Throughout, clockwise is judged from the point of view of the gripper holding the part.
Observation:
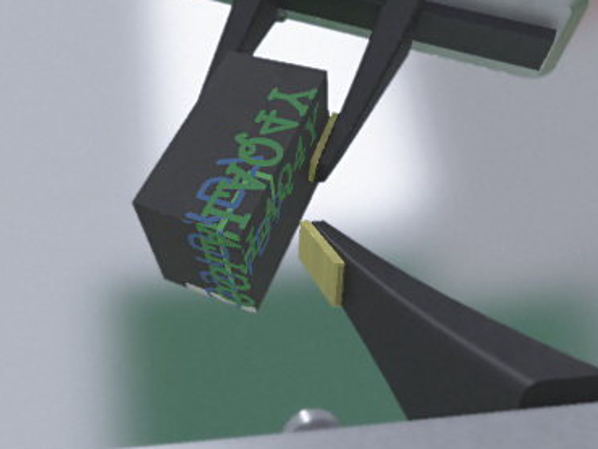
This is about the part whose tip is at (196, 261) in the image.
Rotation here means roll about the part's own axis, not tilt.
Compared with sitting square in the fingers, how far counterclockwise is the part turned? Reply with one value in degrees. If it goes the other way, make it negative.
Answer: -8
